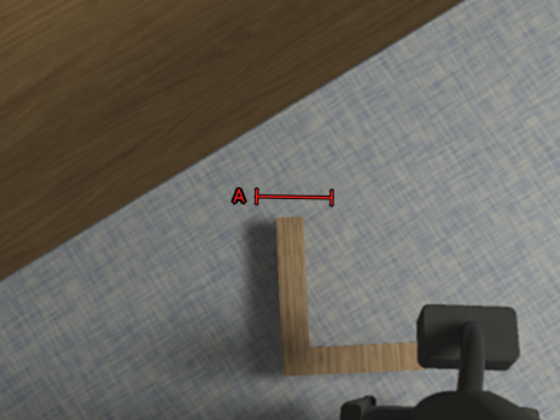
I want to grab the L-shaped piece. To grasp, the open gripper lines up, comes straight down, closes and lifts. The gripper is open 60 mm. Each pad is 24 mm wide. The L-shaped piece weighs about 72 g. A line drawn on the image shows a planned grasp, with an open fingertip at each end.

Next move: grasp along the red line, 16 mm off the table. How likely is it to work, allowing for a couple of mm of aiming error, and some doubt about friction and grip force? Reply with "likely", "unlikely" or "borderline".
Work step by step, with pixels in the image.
Open fingertips: (256, 196) and (331, 197)
Way in: clear.
Between the pads: nothing. They close 5 mm to the side of it.
Answer: unlikely
